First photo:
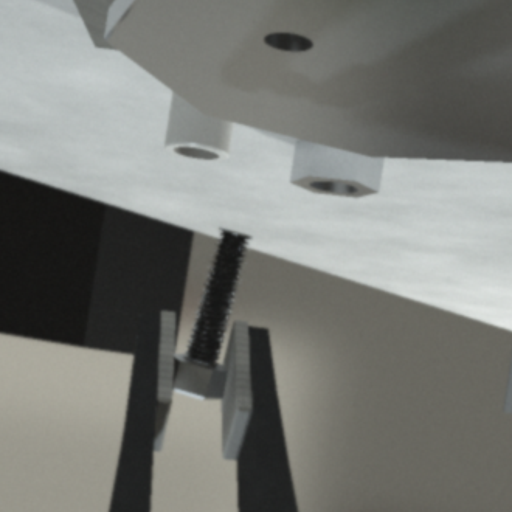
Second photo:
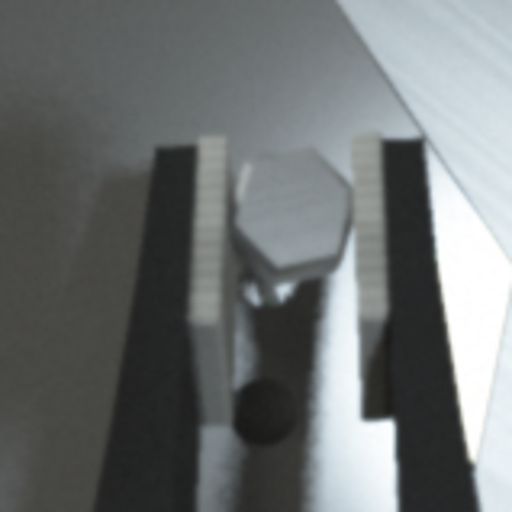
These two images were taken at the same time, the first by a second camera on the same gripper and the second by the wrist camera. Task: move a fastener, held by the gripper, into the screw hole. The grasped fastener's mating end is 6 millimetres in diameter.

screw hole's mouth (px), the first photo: (288, 42)
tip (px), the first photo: (236, 231)
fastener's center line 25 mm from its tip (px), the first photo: (195, 378)
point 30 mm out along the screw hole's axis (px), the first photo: (256, 245)
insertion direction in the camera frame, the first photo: [0.15, -0.99, 0.00]
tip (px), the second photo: (268, 275)
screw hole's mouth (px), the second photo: (263, 413)
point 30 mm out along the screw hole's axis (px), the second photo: (255, 429)
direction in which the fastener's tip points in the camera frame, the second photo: [-0.07, 0.22, 0.97]
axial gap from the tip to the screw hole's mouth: 26 mm
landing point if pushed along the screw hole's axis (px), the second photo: (273, 282)
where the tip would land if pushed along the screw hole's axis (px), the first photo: (261, 69)

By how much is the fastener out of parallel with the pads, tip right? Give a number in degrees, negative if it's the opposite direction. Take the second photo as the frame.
-7.3

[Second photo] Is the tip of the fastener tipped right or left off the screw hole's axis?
left

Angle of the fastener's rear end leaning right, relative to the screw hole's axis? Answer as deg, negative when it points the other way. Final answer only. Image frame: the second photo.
5.2

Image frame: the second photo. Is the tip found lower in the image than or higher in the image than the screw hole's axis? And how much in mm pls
higher, 14 mm

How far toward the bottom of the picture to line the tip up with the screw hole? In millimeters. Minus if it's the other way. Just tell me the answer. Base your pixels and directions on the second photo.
14

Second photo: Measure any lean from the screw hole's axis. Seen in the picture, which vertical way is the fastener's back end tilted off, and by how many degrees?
Up, 9.0°

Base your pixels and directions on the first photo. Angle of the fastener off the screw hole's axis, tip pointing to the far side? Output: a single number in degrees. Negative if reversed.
-8.0
